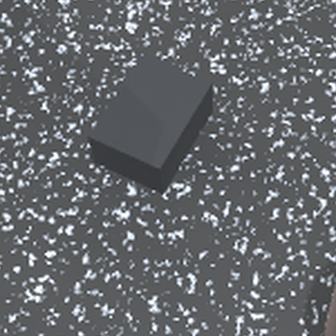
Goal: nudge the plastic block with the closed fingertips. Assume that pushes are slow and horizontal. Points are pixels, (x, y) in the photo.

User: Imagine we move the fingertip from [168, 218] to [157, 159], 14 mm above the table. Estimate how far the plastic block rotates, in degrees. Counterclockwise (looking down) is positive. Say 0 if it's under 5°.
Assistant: 0
